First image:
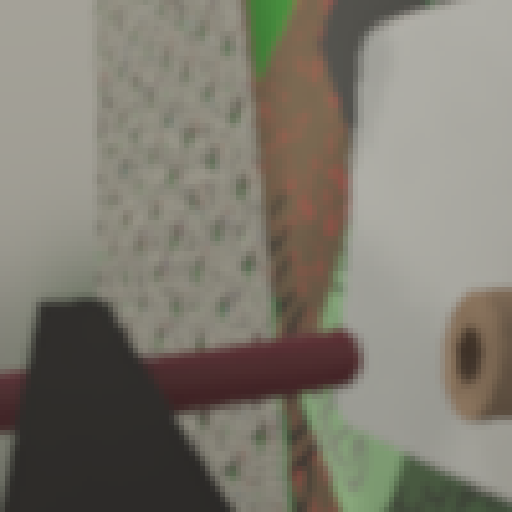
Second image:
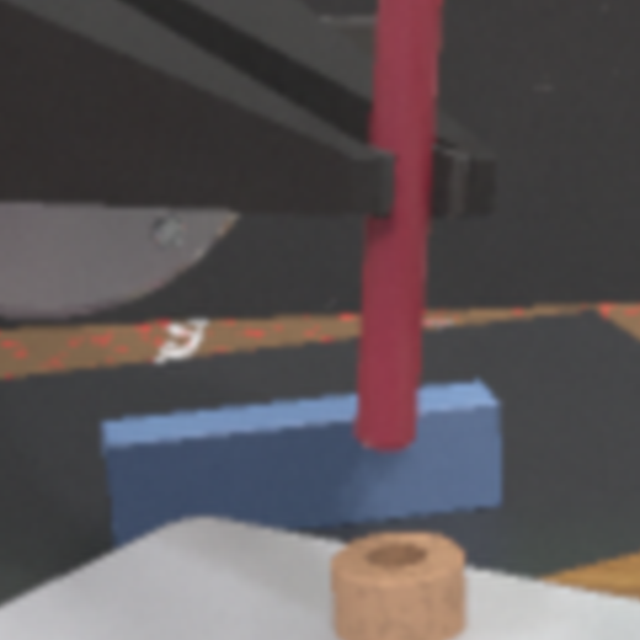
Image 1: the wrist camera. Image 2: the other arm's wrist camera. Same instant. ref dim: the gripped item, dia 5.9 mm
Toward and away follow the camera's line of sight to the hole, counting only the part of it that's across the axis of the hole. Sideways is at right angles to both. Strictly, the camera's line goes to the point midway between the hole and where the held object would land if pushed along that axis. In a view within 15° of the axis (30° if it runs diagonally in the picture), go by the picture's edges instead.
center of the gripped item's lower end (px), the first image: [355, 354]
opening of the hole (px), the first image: [468, 355]
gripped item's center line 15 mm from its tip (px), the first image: [193, 381]
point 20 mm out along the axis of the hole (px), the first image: [262, 360]
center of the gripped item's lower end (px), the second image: [384, 446]
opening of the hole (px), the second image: [397, 555]
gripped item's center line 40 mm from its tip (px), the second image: [408, 23]
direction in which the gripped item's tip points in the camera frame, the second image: [-0.07, 0.99, 0.14]
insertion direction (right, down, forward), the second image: [0.03, 0.96, 0.28]
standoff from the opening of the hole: 11.4 mm
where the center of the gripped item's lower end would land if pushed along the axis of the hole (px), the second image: [391, 556]
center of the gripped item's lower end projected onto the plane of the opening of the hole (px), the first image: [470, 350]

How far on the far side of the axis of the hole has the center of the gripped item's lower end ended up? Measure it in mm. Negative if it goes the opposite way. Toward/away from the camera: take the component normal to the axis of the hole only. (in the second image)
-0.2

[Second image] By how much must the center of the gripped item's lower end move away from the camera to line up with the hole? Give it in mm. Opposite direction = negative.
0.2

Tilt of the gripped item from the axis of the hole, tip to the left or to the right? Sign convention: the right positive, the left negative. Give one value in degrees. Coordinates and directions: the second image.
-6

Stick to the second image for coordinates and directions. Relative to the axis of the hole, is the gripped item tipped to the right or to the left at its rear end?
right

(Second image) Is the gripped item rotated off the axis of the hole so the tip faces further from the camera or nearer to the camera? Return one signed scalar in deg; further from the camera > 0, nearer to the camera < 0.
-8

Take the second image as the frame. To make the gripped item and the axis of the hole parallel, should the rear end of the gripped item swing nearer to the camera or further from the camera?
nearer

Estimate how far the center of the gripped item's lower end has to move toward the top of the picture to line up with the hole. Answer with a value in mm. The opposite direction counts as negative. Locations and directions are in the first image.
-0.5
